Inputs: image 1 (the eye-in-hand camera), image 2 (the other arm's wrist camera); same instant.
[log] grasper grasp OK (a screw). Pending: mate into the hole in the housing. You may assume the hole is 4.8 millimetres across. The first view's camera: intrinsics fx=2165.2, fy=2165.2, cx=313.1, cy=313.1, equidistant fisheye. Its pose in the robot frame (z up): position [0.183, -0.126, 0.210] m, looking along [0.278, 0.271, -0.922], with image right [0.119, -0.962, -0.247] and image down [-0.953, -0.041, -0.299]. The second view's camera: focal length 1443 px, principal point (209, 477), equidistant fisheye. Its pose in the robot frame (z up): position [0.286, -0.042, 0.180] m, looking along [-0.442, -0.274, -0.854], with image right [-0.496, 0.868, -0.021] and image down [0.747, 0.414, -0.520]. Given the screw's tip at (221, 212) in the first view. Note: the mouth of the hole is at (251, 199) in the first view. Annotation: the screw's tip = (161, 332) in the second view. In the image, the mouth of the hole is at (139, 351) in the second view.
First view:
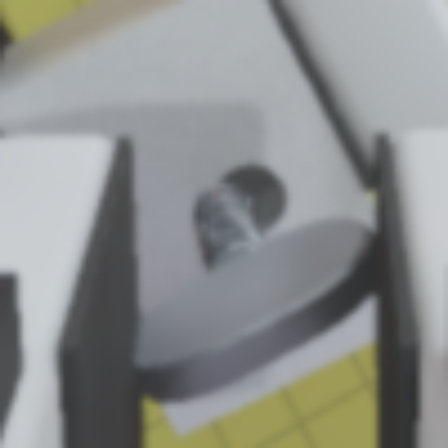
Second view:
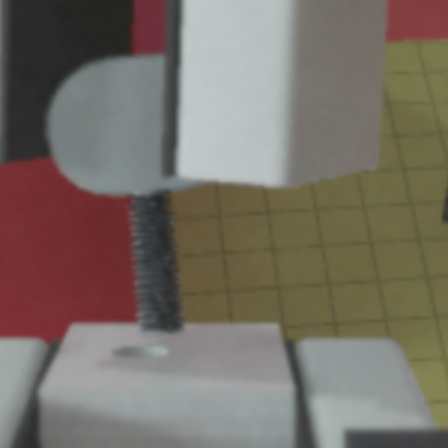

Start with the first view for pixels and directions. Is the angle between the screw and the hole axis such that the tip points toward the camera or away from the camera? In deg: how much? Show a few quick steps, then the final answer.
Tip at (221, 212)
20 mm back along its center line: (259, 326)
If it were straight, that would be at (225, 323)
The difference has a component of 5.0 px away from the camera
At about 16.94 px/mm, that's 5.0 / 16.94 = 0.3 mm
Its tail end leans asin(0.3 / 20) = 1° that way, so its tip points toward the camera
So: toward, 1°
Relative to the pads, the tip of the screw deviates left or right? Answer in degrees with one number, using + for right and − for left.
-8
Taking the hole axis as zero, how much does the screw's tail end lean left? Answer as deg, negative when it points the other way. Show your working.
Tip at (221, 212)
20 mm back along its center line: (259, 326)
If it were straight, that would be at (225, 323)
The difference has a component of 33.6 px right
At about 18.13 px/mm, that's 33.6 / 18.13 = 1.9 mm
Its tail end leans asin(1.9 / 20) = 5° that way, so its tip points left
So: -5
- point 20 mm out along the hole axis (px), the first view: (260, 307)
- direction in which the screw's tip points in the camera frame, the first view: [-0.14, -0.36, 0.92]
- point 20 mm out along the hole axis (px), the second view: (137, 108)
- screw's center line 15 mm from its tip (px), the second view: (146, 149)
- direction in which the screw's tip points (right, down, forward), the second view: [0.08, 0.97, 0.24]
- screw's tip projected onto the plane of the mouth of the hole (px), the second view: (161, 353)
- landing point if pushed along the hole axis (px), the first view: (220, 204)
